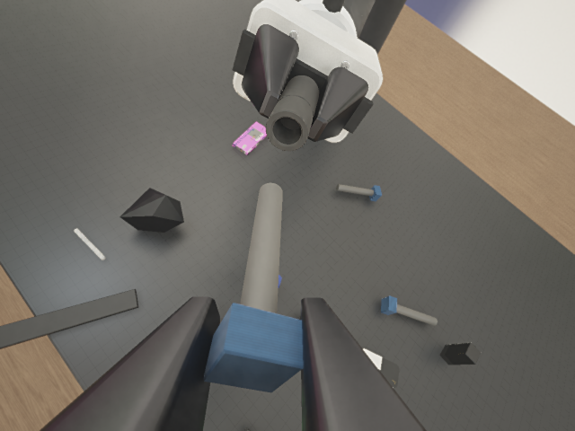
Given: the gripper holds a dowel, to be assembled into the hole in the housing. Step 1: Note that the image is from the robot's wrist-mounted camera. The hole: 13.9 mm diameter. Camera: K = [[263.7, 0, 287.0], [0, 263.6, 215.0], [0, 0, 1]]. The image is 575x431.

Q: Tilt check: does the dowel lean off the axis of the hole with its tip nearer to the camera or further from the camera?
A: further

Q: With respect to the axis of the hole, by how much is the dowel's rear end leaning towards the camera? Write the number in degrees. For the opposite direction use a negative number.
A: +8

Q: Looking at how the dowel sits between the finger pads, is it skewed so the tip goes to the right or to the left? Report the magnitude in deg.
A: 0 degrees

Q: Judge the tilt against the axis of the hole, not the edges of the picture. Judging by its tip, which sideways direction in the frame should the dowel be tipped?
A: Right

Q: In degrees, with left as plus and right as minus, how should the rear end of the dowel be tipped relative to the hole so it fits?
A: +8°

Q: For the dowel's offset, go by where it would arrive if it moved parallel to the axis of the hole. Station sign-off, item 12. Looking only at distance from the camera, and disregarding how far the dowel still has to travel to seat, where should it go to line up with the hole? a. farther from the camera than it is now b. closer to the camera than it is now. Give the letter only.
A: b

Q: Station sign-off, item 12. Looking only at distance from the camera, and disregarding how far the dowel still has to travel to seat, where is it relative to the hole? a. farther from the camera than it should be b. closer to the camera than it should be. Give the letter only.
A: a
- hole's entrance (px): (286, 132)
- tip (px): (271, 192)
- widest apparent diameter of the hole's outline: 30 px
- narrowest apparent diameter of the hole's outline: 26 px
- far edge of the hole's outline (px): (282, 144)
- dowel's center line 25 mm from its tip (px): (266, 230)
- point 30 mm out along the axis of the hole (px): (272, 168)
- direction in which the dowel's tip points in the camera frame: [0.01, -0.64, 0.77]
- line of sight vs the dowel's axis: 35 degrees

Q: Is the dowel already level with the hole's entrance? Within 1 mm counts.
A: no
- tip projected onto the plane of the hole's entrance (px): (282, 161)
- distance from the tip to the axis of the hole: 16.7 mm
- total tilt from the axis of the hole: 11 degrees
